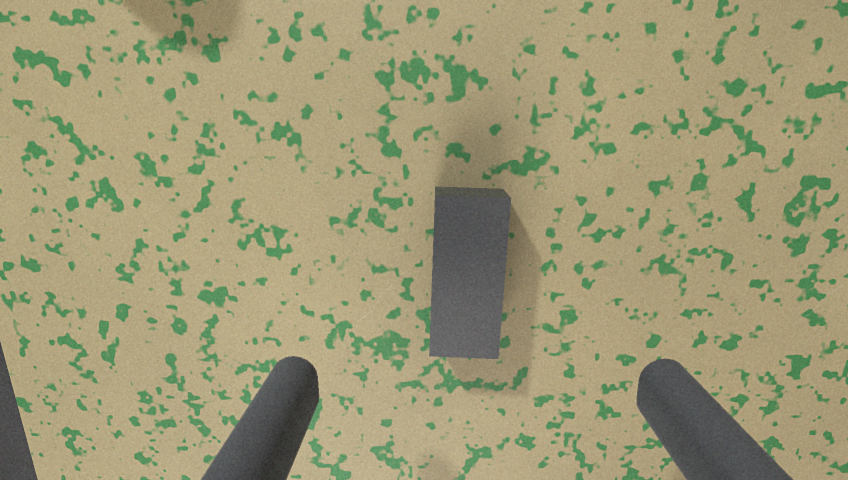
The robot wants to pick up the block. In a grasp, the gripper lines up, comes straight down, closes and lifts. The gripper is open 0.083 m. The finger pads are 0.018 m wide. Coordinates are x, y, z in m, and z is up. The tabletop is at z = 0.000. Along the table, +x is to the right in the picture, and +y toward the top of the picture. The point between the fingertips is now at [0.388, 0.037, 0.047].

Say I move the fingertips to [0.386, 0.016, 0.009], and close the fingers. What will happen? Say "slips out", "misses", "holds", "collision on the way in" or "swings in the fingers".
misses

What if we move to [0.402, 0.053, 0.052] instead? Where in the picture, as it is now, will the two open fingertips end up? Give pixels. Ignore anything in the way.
[370, 340] and [713, 342]

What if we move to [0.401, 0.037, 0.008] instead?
[386, 321] and [629, 322]

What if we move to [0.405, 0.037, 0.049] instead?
[384, 389] and [708, 392]
